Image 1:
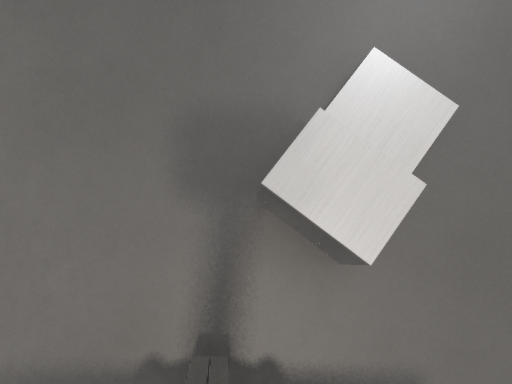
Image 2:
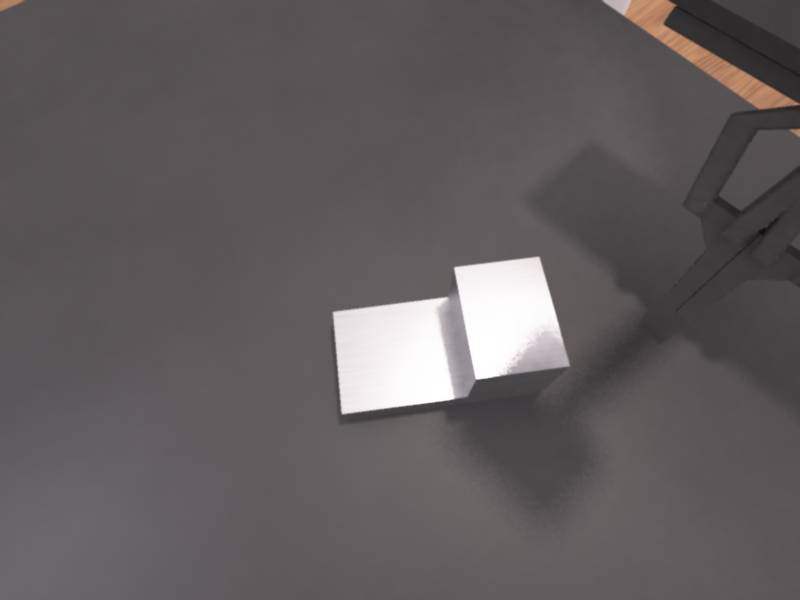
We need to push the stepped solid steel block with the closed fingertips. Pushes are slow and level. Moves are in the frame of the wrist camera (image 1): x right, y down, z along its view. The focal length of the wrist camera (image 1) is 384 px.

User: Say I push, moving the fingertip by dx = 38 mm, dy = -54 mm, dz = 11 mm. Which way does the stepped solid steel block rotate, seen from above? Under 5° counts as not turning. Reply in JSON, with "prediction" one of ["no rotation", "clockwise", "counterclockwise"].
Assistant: {"prediction": "no rotation"}
